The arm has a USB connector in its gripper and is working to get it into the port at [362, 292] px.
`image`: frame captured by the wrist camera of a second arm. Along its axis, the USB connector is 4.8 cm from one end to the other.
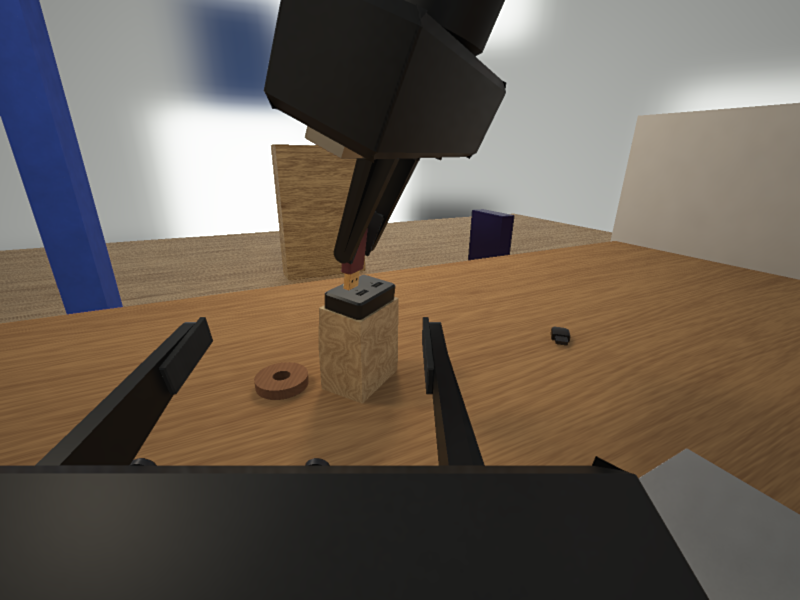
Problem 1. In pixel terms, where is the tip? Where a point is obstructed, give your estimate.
(350, 287)
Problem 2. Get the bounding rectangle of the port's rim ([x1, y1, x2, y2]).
[354, 289, 369, 296]
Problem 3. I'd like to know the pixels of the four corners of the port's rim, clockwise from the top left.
(354, 294), (364, 289), (369, 291), (360, 296)
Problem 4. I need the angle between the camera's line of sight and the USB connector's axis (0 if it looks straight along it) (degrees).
68.5°
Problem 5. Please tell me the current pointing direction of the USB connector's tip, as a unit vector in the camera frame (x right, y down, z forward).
[-0.14, 0.91, 0.38]
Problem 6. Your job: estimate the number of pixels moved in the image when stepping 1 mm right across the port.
1.3
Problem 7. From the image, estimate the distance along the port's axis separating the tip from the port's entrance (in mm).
18 mm
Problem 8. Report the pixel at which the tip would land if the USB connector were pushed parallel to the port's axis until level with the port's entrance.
(349, 311)
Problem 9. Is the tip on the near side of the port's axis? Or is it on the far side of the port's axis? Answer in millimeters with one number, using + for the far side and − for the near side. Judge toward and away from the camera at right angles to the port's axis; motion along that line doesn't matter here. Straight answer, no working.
-34
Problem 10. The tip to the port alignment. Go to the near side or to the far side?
Far side
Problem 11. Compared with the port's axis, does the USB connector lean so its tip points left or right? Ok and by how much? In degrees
Left, 2.2°
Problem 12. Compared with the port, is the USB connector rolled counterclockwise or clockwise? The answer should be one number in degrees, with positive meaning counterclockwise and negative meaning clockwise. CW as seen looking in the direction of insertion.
+3.7
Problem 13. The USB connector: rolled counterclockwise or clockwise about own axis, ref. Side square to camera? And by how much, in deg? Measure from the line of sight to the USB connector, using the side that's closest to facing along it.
Clockwise, 29.6°
